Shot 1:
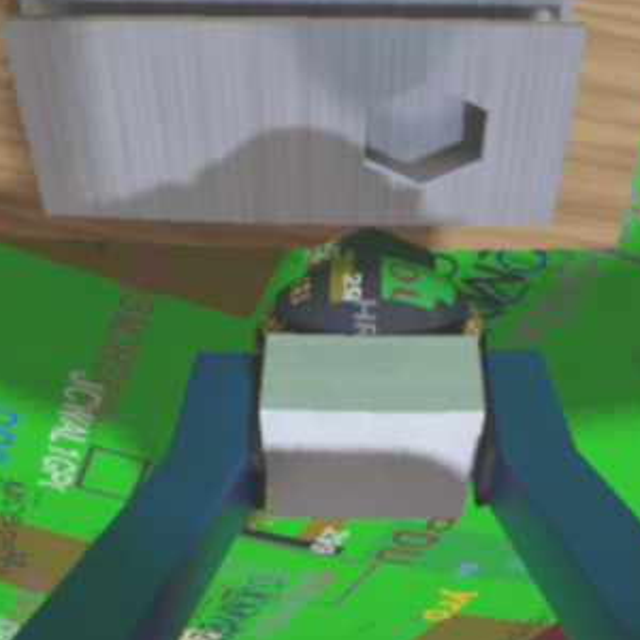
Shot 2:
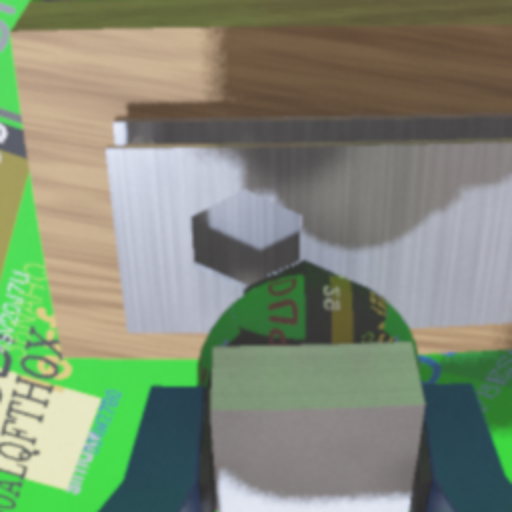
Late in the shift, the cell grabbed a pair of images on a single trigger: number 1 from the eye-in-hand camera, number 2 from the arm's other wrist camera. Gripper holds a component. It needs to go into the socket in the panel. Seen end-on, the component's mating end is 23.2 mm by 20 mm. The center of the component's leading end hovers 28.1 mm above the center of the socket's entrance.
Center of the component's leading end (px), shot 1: [369, 274]
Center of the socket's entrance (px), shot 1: [425, 138]
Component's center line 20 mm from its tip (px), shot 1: [369, 374]
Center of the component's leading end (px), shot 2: [303, 311]
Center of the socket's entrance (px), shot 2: [246, 241]
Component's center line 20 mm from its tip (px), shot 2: [309, 394]
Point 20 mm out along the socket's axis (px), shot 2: [245, 306]
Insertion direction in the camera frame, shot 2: [-0.02, -0.44, 0.90]
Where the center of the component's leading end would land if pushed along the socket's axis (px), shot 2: [296, 218]
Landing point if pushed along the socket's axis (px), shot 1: [369, 161]

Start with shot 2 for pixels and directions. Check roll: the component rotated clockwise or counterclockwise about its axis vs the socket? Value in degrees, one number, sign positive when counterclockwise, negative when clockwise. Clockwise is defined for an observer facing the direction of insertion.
0

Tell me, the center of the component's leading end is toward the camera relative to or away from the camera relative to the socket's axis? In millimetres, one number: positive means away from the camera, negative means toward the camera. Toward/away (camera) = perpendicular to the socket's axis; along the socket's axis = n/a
-5.2

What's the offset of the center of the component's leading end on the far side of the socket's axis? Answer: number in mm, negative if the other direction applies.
-5.2

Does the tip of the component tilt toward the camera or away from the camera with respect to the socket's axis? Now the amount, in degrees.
0°

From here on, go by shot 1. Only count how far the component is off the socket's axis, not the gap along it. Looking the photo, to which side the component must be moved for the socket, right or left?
Right

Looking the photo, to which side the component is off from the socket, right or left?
Left

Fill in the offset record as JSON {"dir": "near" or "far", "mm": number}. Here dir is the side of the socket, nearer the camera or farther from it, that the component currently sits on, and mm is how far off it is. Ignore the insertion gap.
{"dir": "far", "mm": 4.7}
